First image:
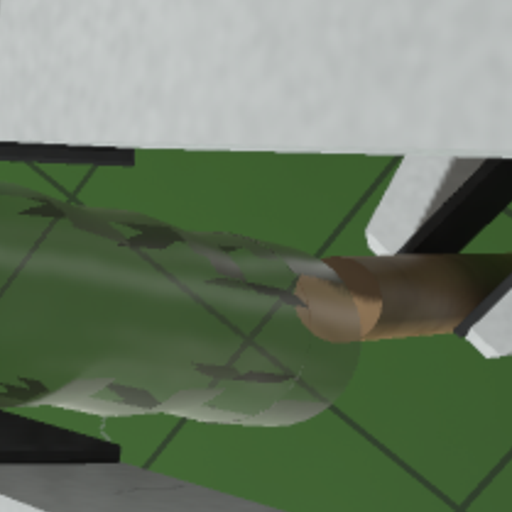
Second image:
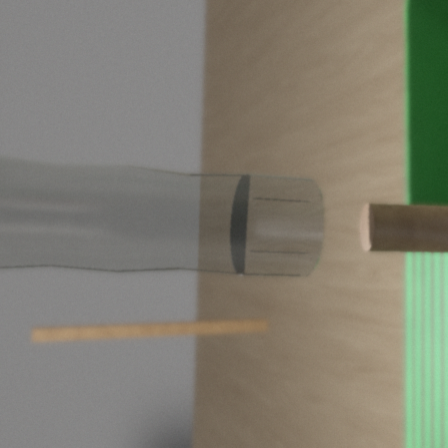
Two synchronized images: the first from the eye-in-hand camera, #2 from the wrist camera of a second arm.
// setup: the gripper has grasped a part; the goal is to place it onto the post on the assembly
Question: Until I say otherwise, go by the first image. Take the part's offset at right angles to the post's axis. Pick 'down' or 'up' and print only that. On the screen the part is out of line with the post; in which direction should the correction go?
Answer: up
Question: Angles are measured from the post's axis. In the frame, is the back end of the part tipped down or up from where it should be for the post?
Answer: up
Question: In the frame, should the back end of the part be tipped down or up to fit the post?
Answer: down
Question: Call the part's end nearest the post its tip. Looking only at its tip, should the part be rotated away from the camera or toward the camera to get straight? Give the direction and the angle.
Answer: Toward the camera, 4°
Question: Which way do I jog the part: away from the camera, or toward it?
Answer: toward
